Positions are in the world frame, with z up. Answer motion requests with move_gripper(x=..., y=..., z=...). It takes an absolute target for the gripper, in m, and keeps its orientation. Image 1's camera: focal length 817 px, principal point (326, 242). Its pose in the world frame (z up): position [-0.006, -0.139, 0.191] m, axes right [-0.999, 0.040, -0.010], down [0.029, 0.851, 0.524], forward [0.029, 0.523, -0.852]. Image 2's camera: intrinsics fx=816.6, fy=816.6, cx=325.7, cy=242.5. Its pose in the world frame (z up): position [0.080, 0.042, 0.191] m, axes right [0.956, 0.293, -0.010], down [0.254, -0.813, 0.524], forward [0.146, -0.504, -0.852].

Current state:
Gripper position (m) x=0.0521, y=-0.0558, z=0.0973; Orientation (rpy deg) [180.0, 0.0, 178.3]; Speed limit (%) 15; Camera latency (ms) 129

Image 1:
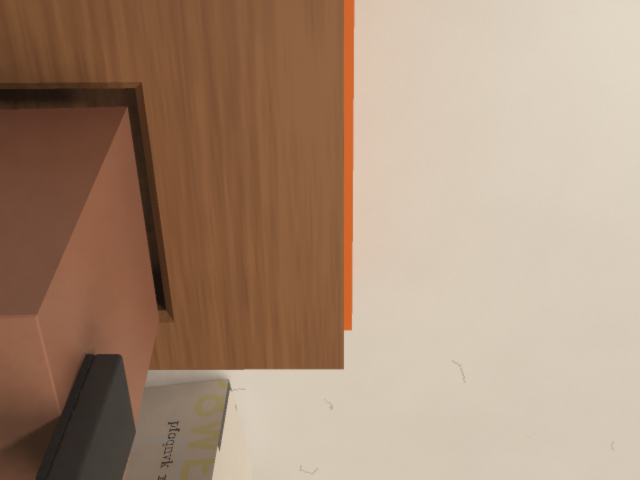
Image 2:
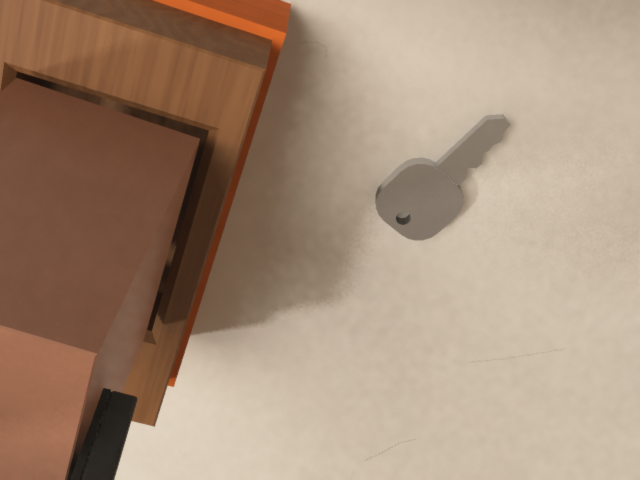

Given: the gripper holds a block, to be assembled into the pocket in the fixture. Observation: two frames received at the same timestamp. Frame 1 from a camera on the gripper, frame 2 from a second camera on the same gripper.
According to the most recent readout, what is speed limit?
15%
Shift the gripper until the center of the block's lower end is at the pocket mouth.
move_gripper(x=0.0521, y=-0.0571, z=0.0951)
